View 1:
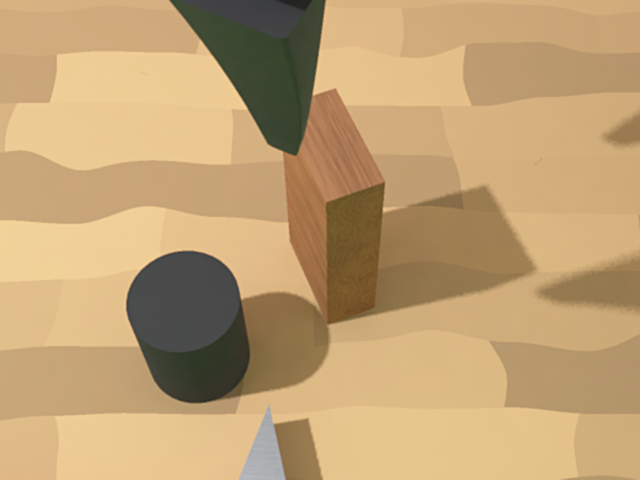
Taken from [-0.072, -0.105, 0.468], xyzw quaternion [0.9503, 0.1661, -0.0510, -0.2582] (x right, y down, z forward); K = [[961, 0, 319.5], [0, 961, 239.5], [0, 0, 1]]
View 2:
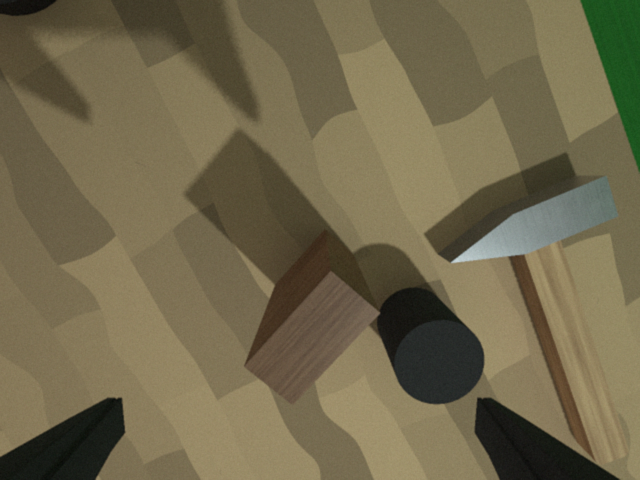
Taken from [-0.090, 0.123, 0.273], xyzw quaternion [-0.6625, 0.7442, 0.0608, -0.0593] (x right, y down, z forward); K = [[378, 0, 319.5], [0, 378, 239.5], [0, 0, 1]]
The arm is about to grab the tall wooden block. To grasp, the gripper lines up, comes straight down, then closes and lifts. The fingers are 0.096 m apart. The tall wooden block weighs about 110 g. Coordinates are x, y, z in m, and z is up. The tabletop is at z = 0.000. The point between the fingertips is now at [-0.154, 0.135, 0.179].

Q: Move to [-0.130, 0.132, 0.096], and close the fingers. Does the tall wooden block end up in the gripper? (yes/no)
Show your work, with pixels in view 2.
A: Open fingertips: [208, 261] and [408, 262]
Their height above the table: 0.096 m
Way in: clear.
The fingers overlap it by 0.026 m from their tips.
They meet a corner or a slope.
That's too steep for friction to hold.
Answer: no
